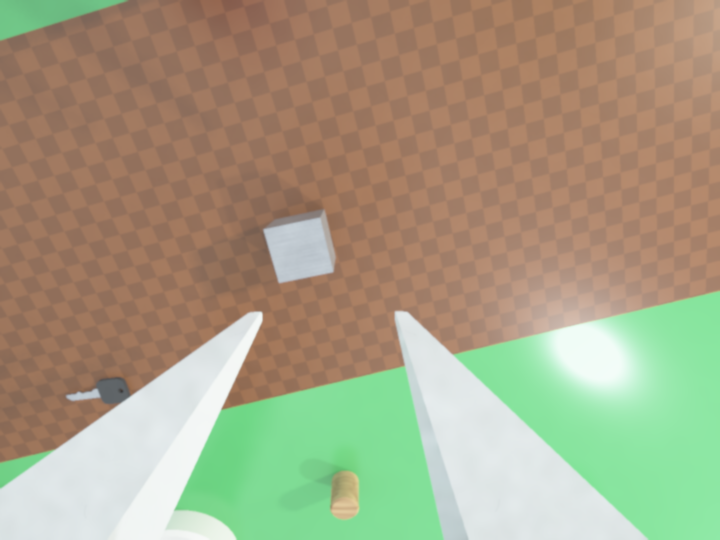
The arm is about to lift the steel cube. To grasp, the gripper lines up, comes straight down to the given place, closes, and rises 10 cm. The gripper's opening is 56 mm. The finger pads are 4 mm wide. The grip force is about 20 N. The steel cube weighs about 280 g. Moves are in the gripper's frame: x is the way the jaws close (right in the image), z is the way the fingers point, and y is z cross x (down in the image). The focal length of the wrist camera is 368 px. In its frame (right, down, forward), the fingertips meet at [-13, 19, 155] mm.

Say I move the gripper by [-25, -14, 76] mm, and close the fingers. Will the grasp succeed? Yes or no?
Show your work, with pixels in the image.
Open fingertips: [247, 240] and [340, 240]
Their height above the table: 22 mm
Way in: clear.
The fingers overlap it by 11 mm from their tips.
Width at the pads: 34 mm
Once gripped, the pads press on it about 10° from head-on.
Weight: about 280 g
Center of mass: [302, 244], 4 mm horizontally from the middle of where it's gripped
The pads can hold that.
Answer: Yes
